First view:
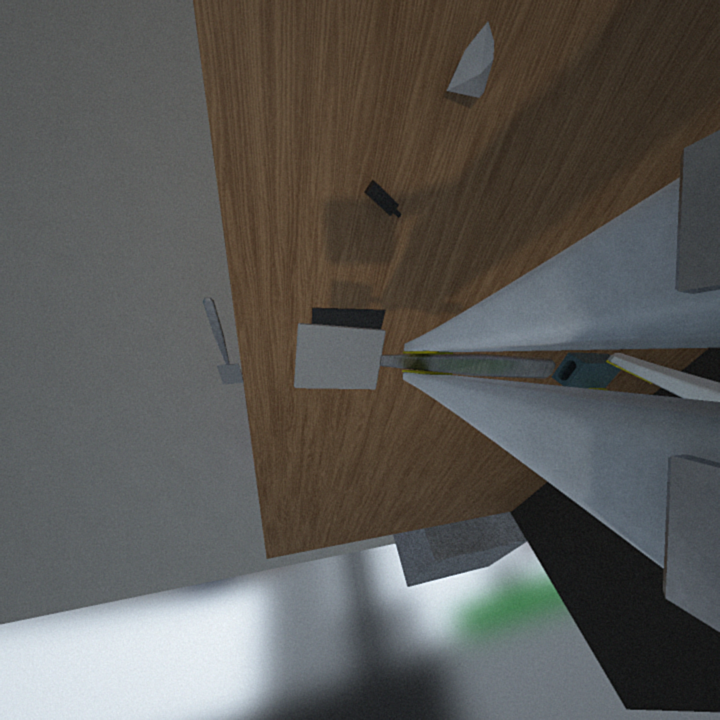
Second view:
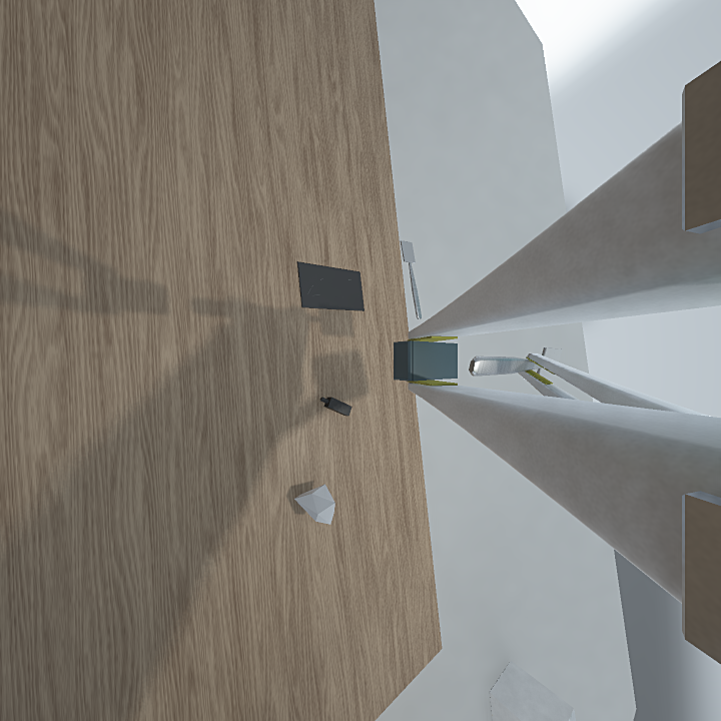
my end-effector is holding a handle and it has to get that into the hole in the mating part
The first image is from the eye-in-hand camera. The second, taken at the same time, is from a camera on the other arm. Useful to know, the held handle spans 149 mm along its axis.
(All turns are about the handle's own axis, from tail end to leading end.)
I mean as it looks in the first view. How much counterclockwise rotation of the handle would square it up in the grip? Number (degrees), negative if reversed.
20

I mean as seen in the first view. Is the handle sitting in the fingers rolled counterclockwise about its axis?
No
